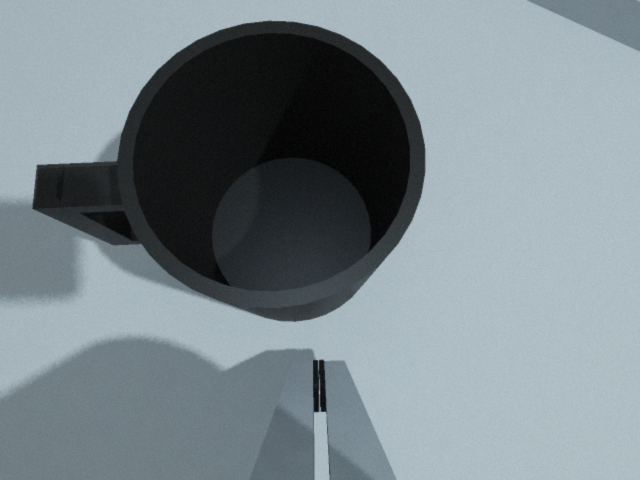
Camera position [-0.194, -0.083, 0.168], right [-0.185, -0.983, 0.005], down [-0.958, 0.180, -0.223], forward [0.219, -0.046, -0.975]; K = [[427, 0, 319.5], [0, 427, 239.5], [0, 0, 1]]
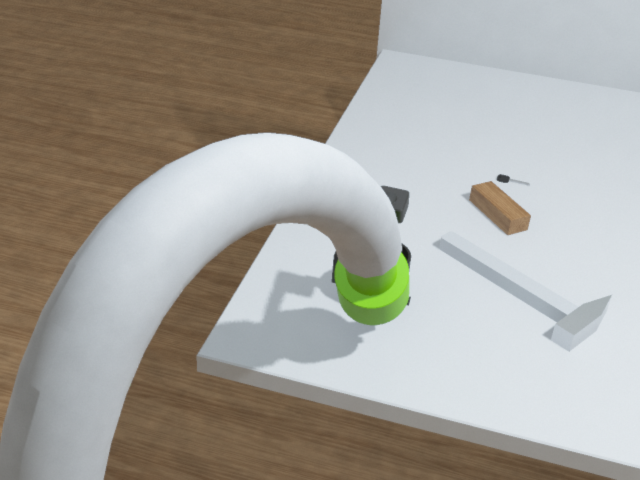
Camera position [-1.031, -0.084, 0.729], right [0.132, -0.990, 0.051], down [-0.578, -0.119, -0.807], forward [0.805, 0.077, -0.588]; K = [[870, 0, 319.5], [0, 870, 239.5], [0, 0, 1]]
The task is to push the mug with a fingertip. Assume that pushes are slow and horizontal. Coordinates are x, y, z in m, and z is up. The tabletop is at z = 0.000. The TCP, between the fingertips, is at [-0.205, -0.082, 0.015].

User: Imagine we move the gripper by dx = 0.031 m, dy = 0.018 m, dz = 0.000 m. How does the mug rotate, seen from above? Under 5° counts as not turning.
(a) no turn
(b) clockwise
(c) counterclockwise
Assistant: b
